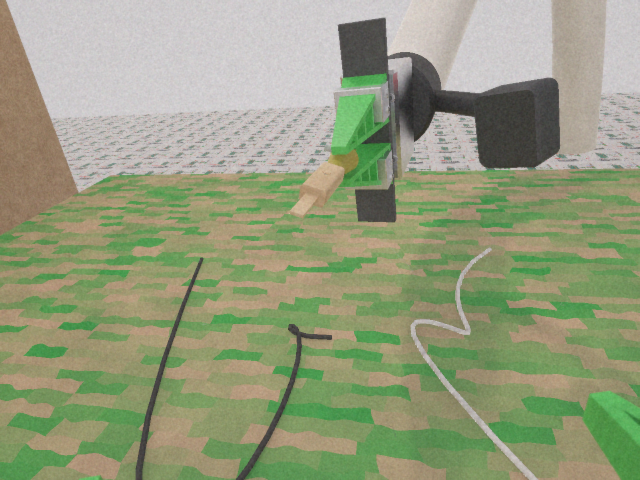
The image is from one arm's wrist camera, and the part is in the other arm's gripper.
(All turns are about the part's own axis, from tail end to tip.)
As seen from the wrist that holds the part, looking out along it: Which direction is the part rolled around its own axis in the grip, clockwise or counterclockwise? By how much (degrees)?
Counterclockwise, 19°

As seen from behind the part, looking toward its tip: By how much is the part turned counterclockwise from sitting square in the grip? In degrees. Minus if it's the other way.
19

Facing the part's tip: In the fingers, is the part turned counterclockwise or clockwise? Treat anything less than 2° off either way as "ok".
Clockwise

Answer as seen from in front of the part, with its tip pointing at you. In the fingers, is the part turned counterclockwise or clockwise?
Clockwise
